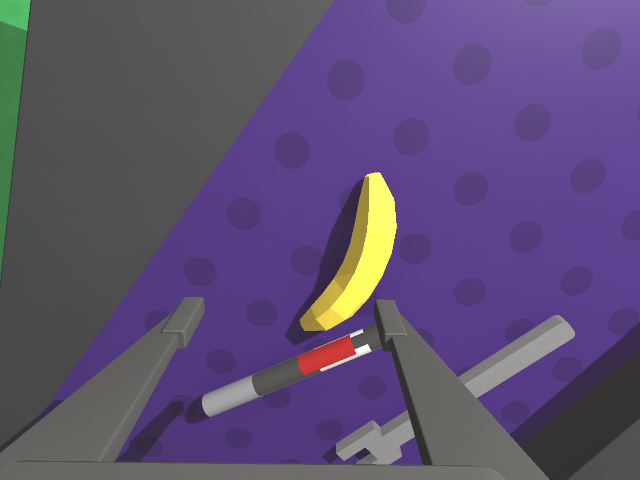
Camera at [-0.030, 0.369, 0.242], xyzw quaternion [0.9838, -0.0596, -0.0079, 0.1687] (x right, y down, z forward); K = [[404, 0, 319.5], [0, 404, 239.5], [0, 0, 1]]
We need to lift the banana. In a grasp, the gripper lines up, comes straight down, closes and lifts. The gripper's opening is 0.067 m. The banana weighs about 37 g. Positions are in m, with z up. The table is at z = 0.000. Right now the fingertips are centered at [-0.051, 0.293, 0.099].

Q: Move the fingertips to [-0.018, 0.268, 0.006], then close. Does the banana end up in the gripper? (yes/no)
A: yes
